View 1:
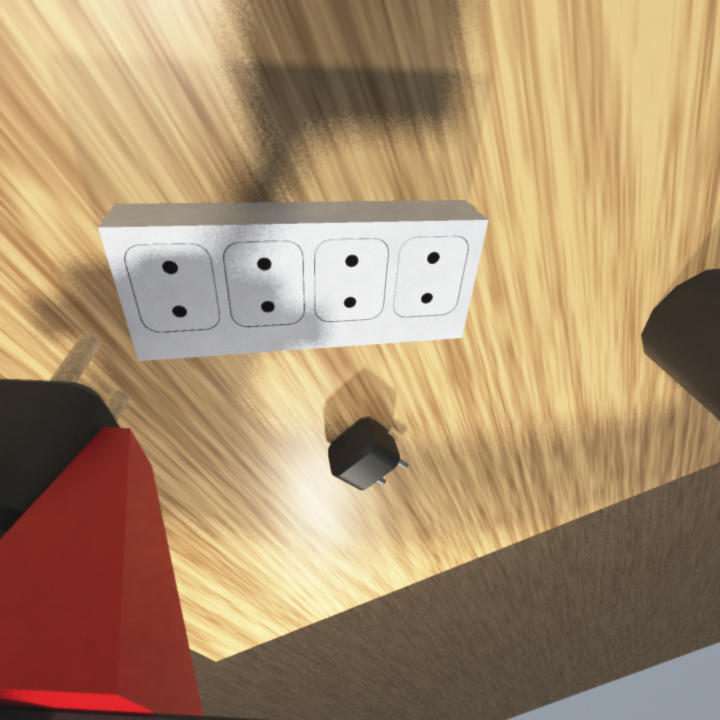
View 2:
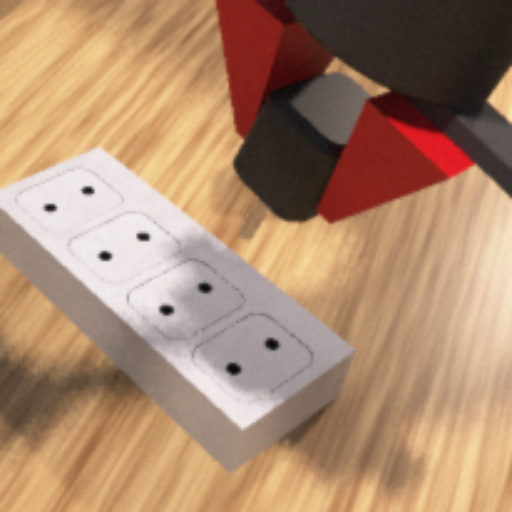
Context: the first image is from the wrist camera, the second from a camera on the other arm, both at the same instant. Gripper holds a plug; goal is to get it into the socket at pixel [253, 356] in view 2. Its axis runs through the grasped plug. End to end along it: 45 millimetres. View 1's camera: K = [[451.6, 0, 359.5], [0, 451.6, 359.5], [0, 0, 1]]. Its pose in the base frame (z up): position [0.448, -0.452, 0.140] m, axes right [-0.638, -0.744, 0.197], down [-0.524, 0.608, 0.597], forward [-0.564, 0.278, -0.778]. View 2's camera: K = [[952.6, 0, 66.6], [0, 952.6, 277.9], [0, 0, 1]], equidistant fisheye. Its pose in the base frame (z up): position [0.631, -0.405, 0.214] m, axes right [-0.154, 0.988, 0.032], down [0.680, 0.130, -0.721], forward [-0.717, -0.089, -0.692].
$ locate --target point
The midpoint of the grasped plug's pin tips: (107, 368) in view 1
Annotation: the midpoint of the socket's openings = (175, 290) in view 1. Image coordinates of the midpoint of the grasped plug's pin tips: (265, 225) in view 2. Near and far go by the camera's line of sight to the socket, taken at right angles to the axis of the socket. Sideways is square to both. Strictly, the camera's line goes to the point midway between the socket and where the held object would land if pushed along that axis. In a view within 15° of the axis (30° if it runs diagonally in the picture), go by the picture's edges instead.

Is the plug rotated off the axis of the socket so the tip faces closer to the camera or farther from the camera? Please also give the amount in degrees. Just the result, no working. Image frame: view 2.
0 degrees
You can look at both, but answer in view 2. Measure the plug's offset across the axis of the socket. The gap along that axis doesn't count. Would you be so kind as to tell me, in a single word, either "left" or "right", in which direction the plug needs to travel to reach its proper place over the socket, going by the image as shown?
right
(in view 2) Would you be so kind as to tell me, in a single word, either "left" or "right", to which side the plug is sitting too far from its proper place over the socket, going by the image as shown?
left
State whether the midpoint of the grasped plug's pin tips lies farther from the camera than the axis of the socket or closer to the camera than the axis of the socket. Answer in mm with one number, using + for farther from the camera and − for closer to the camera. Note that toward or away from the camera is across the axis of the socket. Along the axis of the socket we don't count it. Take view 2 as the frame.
-16.1
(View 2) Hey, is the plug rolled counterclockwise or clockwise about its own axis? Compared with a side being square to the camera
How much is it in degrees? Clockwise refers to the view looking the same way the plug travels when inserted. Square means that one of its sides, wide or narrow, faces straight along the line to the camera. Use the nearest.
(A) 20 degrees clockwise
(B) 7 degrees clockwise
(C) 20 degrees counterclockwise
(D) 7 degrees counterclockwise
A
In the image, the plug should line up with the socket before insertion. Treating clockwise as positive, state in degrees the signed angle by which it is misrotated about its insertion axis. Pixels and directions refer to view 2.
-3°
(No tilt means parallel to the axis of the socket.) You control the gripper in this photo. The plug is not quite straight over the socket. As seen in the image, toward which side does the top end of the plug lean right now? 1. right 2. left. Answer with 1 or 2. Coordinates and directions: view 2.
1
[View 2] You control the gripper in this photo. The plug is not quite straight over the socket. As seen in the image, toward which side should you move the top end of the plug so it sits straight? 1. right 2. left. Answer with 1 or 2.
2
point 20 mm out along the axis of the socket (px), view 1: (168, 317)
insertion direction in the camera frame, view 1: [-0.20, -0.60, 0.78]
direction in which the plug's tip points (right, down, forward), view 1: [0.04, -0.71, 0.70]
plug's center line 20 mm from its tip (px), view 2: (296, 175)
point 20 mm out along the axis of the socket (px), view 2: (263, 315)
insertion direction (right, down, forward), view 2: [-0.03, 0.72, 0.69]
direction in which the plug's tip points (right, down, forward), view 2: [-0.29, 0.63, 0.72]
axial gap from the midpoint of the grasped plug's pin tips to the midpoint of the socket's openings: 70.2 mm
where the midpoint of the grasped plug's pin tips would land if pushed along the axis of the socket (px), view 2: (227, 386)
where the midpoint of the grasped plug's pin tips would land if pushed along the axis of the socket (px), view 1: (153, 249)
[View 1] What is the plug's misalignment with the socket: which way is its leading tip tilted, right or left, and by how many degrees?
Right, 8 degrees
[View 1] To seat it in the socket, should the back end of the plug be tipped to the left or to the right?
right
